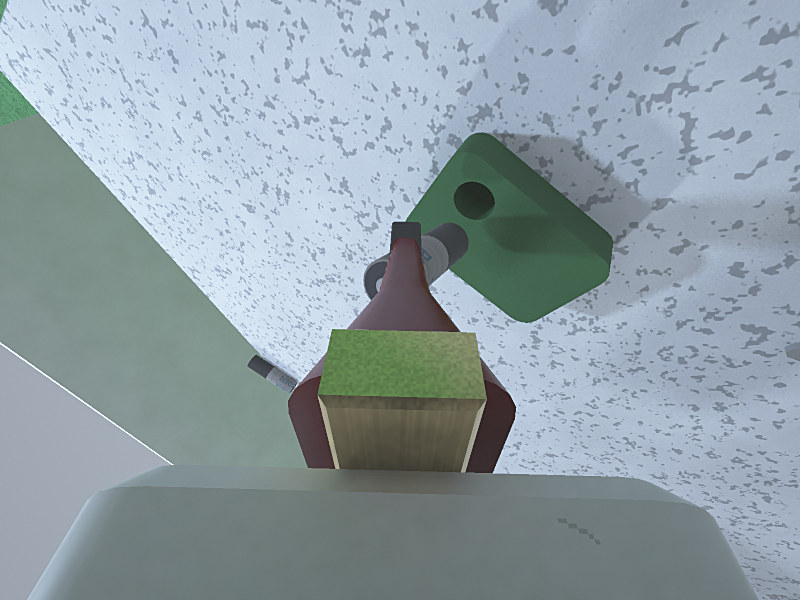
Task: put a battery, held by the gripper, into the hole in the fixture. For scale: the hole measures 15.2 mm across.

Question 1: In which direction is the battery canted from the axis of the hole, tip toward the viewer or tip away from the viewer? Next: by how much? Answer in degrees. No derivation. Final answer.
Away, 20°
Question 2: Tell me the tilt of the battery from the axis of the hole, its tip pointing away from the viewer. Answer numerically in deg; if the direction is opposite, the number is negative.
+20
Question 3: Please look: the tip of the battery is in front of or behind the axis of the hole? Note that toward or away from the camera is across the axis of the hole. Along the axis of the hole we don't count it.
Behind
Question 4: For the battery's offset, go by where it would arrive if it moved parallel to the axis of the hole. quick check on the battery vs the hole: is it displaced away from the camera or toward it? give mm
away from the camera, 12.5 mm
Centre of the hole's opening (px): x=473, y=201
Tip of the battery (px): x=450, y=241
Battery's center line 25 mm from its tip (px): x=423, y=260
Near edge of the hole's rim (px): x=483, y=184
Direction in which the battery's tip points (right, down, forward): [0.43, -0.35, 0.83]
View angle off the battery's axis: 23°
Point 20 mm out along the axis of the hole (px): x=455, y=232
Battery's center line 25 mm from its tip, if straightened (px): x=423, y=285
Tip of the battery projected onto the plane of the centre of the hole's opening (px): x=459, y=226
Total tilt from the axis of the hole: 22°
